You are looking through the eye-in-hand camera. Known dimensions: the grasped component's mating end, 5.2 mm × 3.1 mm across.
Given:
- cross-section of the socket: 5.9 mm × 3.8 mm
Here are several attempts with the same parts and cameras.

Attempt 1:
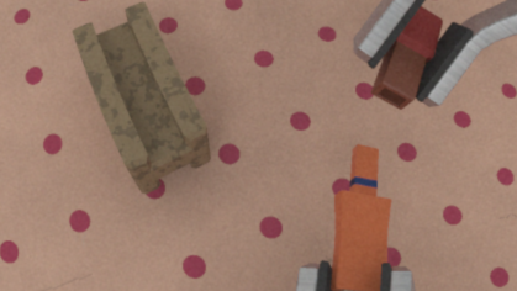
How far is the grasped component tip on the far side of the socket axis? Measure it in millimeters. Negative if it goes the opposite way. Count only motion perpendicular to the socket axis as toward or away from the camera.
5.4

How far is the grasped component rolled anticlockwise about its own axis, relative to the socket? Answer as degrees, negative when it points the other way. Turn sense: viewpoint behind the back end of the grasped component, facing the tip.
3

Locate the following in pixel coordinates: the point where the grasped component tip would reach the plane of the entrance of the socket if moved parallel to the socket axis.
(379, 106)

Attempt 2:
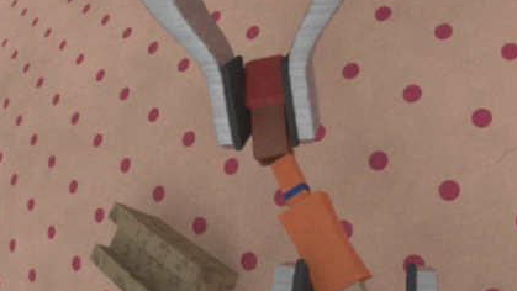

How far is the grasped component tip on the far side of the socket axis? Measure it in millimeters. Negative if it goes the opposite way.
-4.3

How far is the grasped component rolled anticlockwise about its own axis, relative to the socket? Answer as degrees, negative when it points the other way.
15

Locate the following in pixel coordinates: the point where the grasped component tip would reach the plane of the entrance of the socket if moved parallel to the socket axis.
(281, 151)
